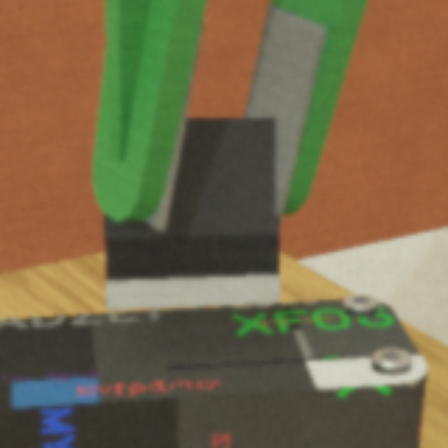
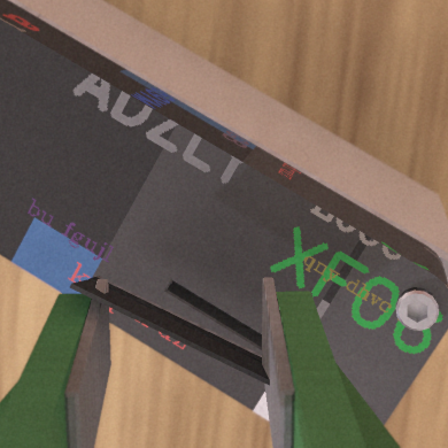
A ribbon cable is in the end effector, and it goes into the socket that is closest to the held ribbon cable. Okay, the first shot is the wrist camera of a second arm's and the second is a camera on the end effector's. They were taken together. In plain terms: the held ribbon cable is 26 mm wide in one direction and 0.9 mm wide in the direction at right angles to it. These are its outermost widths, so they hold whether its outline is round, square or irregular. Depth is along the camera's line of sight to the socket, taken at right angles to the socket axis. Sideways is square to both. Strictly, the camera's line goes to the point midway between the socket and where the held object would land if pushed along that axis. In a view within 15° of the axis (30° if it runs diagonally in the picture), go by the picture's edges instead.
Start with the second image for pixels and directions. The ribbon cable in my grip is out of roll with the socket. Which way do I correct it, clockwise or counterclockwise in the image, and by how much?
Clockwise, by 5.0°.
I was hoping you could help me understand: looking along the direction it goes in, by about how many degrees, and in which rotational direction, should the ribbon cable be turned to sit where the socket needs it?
5.0° clockwise
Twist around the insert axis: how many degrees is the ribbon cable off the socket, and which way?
5.0°, counterclockwise
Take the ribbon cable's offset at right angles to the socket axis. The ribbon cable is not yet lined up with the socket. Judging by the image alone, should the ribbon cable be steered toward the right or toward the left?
Toward the right
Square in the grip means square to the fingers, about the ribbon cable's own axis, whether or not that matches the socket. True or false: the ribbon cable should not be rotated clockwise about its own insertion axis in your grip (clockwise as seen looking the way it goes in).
True
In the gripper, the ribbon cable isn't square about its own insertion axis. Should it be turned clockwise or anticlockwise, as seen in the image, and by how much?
anticlockwise, 26.1°
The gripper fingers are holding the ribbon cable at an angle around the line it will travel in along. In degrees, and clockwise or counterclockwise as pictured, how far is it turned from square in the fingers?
26.1 degrees, clockwise
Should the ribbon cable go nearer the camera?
No
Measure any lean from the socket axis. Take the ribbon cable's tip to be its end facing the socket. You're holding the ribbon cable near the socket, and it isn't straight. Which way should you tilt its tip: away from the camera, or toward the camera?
toward
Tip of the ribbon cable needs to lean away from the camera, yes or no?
No
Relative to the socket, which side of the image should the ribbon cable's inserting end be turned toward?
Right
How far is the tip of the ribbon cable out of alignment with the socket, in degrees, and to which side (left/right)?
2.5 degrees, left
